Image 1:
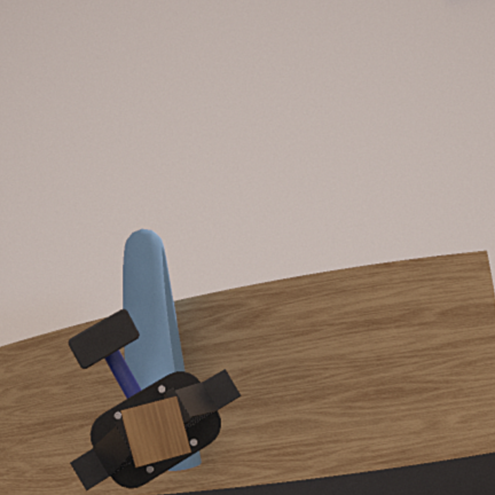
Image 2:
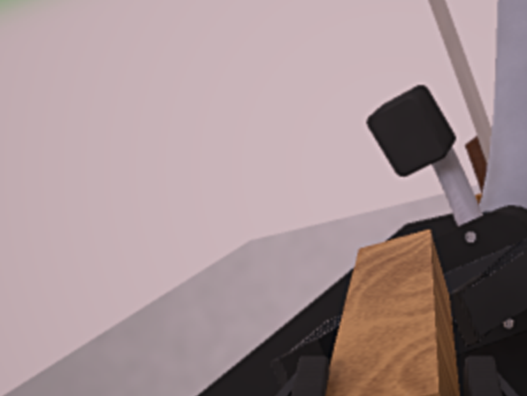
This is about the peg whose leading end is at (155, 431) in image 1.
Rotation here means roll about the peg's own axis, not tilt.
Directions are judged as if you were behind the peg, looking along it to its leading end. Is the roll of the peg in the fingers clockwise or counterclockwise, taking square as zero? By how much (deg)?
Counterclockwise, 16.1 degrees
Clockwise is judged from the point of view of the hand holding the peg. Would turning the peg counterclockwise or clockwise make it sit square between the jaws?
Clockwise
